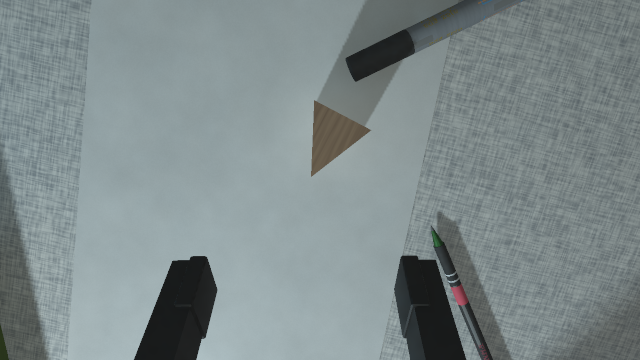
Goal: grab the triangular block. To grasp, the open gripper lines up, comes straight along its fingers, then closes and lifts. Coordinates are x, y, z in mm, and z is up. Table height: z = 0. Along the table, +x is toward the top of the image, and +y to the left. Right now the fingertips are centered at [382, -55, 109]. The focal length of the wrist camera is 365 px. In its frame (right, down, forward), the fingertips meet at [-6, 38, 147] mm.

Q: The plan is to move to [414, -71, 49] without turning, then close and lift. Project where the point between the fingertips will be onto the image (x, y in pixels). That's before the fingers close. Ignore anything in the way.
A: [339, 173]

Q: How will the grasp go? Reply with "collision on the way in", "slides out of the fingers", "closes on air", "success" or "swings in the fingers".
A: closes on air
